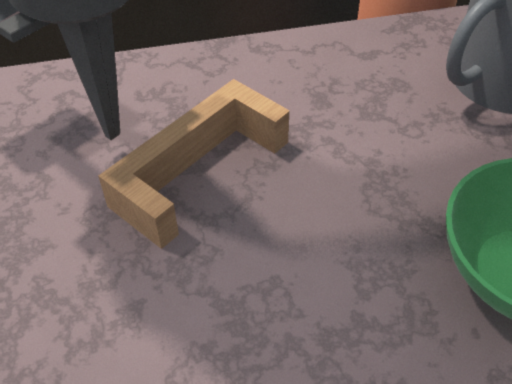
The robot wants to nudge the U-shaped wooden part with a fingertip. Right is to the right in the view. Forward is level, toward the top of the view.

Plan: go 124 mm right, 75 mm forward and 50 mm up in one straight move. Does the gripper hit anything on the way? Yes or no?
No
